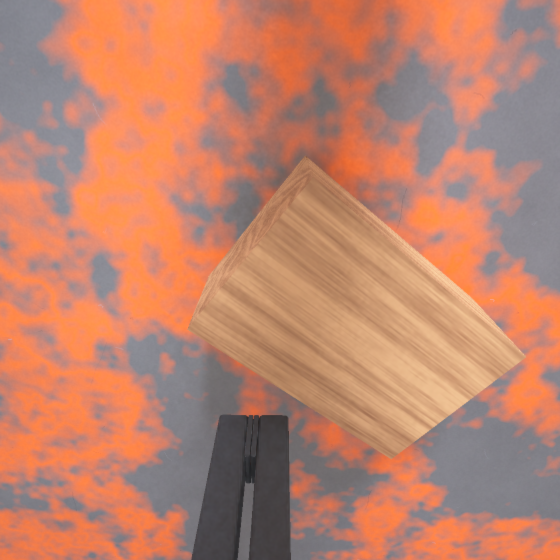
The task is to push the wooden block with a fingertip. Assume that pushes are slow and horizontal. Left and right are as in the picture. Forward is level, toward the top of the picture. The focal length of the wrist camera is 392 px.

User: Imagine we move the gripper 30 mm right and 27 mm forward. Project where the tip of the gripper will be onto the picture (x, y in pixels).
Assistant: [338, 372]

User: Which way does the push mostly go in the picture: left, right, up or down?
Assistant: right

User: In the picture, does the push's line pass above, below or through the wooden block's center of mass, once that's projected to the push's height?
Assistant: Below it

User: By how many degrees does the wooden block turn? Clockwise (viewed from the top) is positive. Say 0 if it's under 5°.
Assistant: -19

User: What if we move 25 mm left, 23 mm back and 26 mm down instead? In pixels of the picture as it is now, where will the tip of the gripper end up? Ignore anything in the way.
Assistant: [205, 421]

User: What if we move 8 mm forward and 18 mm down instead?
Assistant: [256, 380]
